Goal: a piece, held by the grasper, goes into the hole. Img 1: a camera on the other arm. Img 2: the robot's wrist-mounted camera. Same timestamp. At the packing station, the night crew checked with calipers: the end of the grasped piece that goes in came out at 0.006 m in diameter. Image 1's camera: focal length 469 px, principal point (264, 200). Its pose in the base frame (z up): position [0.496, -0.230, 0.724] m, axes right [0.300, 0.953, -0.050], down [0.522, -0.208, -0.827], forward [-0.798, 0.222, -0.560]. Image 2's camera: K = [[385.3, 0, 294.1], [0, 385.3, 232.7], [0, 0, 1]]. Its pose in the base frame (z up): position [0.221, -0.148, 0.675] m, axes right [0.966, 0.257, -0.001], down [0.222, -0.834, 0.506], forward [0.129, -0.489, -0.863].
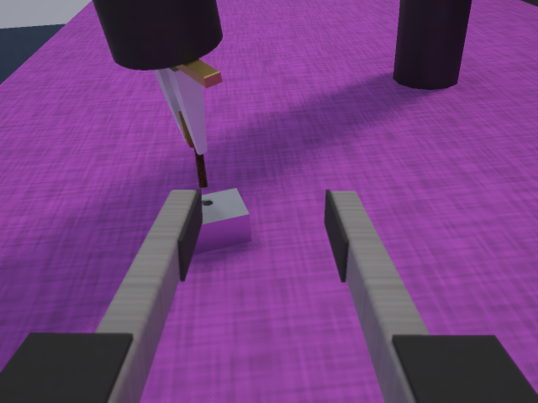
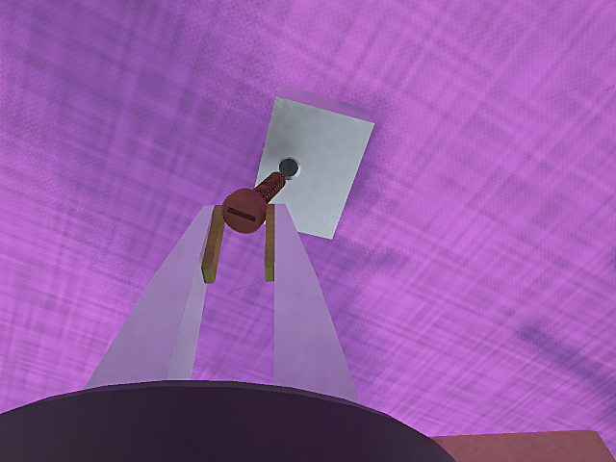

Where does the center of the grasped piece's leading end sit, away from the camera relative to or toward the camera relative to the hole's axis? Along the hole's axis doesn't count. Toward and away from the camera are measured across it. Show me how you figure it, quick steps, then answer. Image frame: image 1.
Image 1: tip at (203, 187), hole at (207, 202)
Image 2: tip at (277, 180), hole at (288, 168)
Let g be the gap along the axis, d the offset away from image 1's camera, and s the offset to the right in image 1
s ≈ -1.3 mm
In image 1 it looks 10.4 mm out along the axis: 0.83 g + 0.55 d = 10.4
In image 2 it looks -3.4 mm across the axis (right is positive): -0.94 d + 0.33 s = -3.4
Solving: g = 10.4 mm, d = 3.2 mm
Answer: away

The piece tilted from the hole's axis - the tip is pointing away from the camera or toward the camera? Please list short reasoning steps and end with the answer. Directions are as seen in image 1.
Tip at (203, 187)
20 mm back along its center line: (199, 157)
If it were straight, that would be at (199, 160)
The difference has a component of 4.0 px away from the camera
At about 0.73 px/mm, that's 4.0 / 0.73 = 5.5 mm
Its back end leans asin(5.5 / 20) = 16° that way, so its tip points toward the camera
Answer: toward

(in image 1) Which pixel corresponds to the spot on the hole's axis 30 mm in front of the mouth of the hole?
(202, 163)

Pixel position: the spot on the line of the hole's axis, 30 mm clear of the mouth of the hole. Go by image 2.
(286, 206)

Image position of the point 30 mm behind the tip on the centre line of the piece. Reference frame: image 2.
(244, 211)

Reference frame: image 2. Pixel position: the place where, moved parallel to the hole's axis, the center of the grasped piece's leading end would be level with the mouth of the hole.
(278, 168)

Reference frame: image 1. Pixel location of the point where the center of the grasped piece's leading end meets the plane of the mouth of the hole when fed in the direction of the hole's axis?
(205, 199)

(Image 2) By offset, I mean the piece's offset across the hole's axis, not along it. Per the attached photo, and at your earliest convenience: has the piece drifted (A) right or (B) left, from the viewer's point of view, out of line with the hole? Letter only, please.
B

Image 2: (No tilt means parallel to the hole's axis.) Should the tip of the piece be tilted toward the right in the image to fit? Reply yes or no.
no

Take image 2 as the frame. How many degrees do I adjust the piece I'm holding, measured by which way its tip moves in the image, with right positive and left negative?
-15°
